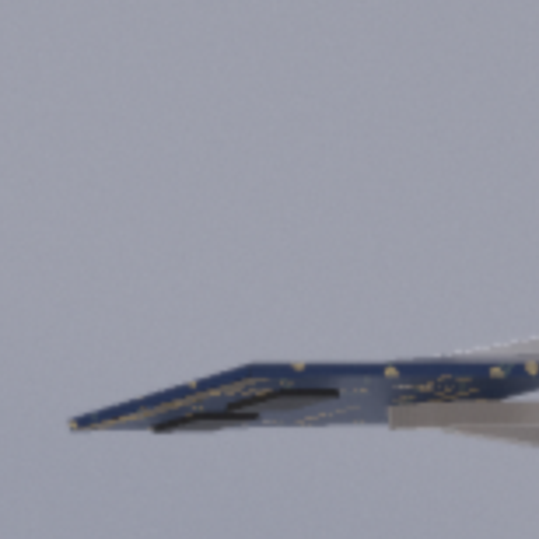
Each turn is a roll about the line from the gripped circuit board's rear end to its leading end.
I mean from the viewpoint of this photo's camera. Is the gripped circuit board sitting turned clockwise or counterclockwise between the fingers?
counterclockwise
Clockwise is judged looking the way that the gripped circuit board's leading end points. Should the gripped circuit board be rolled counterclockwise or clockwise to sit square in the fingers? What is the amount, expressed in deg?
7 degrees counterclockwise
